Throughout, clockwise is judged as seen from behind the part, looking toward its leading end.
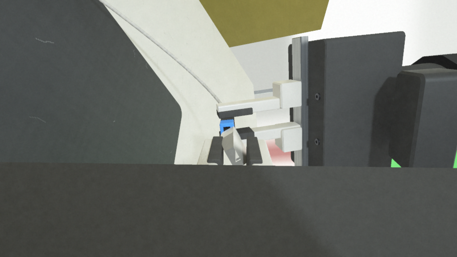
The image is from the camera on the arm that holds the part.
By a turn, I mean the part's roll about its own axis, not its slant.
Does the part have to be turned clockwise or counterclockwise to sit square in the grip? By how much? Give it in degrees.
29.7° clockwise
